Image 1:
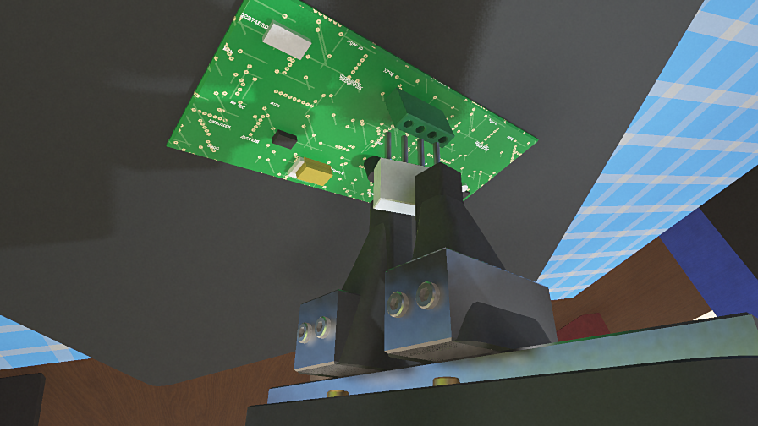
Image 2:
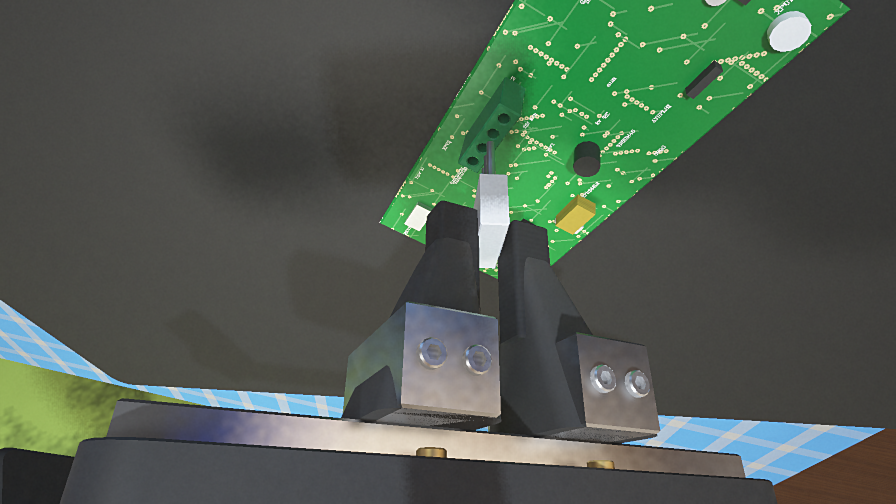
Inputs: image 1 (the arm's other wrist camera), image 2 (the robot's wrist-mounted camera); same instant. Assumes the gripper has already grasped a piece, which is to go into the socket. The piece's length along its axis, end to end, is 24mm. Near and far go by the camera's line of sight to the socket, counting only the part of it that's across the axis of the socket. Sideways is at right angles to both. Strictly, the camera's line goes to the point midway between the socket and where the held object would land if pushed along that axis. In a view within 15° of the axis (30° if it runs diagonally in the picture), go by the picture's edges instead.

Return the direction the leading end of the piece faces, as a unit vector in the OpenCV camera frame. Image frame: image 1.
[0.01, -0.89, 0.46]
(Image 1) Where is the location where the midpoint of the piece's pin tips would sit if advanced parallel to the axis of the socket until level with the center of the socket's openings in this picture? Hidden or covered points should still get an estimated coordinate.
(410, 134)
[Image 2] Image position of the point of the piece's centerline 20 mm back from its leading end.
(488, 233)
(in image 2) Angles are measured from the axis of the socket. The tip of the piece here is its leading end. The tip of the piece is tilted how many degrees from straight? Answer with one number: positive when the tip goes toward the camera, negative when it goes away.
+12°
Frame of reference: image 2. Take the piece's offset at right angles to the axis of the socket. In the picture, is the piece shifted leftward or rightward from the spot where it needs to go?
It's shifted rightward.
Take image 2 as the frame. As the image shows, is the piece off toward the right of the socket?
Yes
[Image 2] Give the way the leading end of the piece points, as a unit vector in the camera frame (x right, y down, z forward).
[0.01, -0.89, 0.46]
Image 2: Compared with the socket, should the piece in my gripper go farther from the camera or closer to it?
It should go closer to the camera.
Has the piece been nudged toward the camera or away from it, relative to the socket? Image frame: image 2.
Away from it
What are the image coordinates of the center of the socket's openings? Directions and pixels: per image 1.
(426, 132)
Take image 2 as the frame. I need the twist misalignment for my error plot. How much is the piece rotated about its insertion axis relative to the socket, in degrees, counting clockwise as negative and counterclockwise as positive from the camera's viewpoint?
22°
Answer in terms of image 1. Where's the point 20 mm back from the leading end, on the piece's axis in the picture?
(413, 197)
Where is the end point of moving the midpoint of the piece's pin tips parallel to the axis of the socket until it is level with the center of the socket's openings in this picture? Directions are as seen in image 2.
(487, 158)
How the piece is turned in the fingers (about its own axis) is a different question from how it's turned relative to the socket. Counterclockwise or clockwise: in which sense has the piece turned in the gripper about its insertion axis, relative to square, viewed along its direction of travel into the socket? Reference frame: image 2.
Counterclockwise
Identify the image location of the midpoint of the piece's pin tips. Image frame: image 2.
(486, 163)
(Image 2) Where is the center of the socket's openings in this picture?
(487, 141)
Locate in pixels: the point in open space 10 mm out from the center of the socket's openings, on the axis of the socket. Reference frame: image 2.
(481, 167)
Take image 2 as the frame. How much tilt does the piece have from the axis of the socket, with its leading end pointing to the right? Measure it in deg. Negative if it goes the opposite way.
-11
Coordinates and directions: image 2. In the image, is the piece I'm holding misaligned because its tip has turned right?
No
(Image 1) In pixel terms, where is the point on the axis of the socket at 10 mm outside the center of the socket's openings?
(436, 157)
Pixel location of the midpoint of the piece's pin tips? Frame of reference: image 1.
(412, 138)
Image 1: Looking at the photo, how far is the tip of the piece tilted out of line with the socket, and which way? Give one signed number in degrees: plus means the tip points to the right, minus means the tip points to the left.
17°
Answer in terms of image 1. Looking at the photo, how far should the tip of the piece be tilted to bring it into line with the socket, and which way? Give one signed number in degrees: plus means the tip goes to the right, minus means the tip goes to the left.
-17°
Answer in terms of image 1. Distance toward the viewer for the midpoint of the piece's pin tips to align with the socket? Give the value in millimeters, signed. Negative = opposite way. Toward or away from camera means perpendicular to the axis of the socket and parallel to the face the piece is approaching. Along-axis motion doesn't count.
-2
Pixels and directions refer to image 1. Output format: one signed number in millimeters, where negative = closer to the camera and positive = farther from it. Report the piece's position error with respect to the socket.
-2
